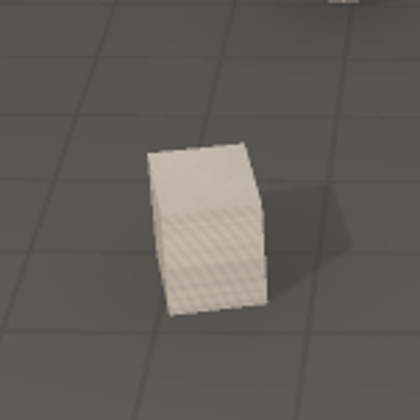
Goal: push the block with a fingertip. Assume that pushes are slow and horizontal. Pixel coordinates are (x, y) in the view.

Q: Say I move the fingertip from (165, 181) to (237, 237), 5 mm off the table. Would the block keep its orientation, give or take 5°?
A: No.
